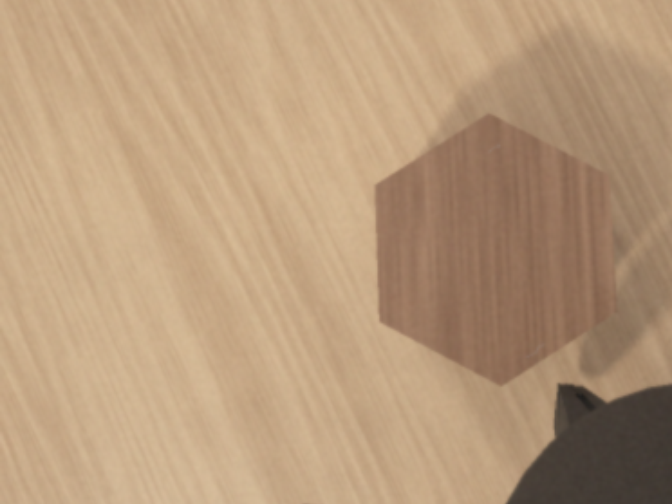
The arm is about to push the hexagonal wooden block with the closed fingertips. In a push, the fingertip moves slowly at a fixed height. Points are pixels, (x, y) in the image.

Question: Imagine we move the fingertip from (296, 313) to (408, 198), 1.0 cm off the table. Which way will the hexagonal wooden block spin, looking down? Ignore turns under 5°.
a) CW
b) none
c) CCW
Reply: a
